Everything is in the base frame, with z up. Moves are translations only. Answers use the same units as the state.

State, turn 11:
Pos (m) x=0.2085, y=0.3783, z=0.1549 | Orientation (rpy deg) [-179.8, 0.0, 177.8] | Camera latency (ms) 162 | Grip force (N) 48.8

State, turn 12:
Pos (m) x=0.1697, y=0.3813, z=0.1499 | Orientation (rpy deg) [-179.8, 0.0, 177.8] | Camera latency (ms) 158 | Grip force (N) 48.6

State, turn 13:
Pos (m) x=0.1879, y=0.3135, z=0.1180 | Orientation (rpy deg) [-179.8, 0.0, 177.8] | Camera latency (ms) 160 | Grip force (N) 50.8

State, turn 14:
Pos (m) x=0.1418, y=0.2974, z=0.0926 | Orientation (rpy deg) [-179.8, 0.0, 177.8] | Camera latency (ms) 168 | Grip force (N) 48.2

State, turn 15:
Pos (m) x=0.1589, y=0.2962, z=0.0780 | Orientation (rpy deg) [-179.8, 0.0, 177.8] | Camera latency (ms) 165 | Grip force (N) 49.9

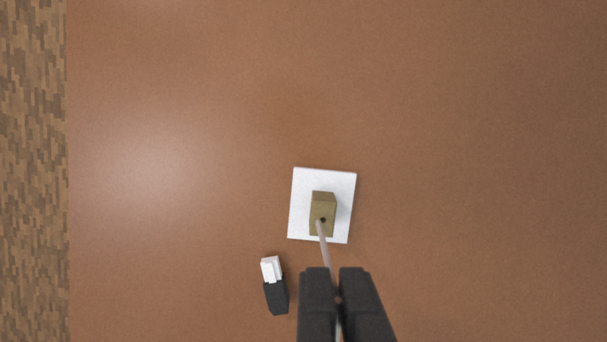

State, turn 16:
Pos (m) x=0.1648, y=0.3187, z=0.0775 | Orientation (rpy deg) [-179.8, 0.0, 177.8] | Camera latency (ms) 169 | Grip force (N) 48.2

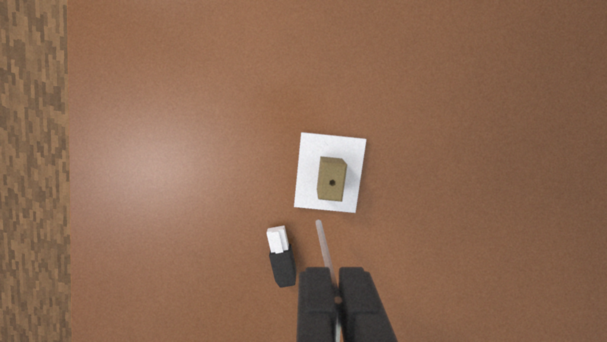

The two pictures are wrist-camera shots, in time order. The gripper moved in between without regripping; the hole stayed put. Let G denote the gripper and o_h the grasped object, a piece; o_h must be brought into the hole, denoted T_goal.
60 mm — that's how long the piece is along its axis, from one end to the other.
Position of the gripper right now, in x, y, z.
x=0.1648, y=0.3187, z=0.0775
